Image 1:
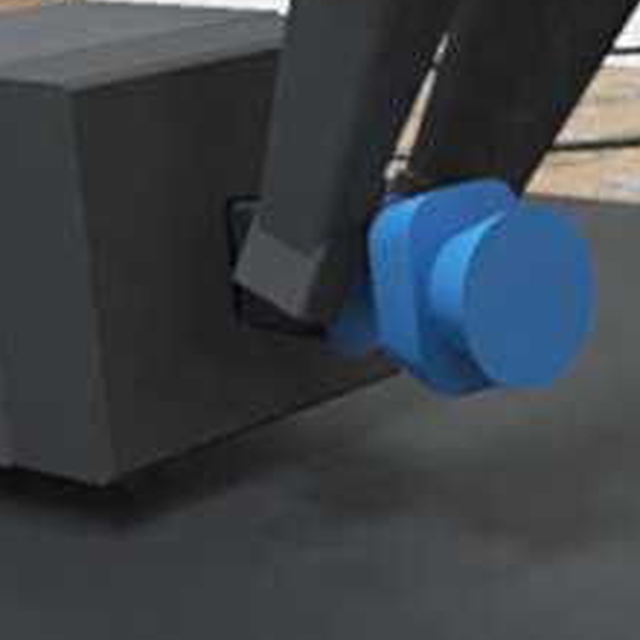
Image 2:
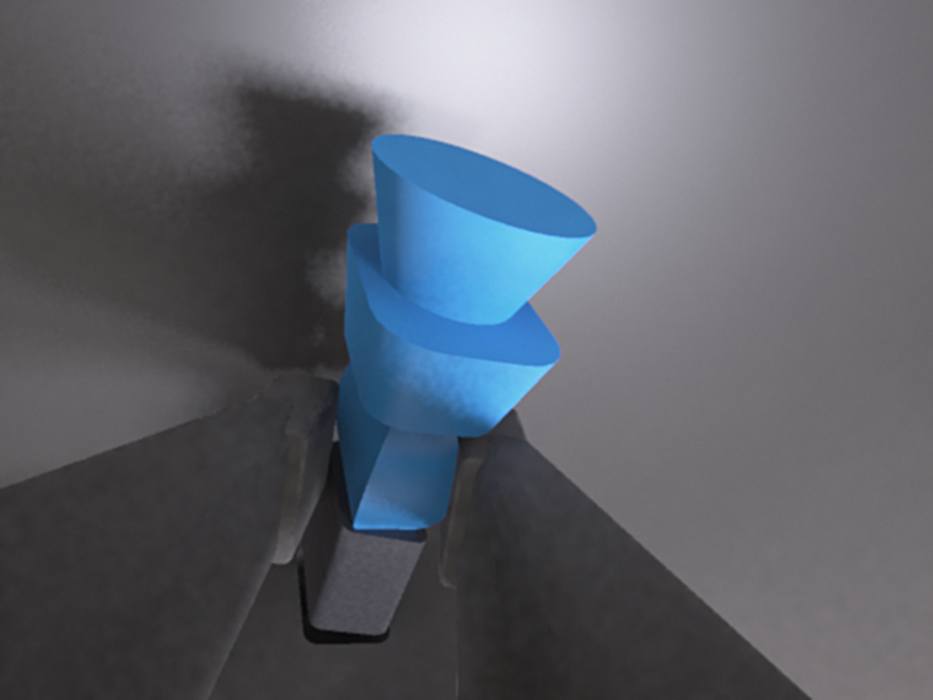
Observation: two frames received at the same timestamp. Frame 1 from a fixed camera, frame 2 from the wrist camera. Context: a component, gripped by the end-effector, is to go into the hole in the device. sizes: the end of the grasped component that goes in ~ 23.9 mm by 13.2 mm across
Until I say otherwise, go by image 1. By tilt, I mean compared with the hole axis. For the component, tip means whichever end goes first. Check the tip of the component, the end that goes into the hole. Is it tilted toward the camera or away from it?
Away from it
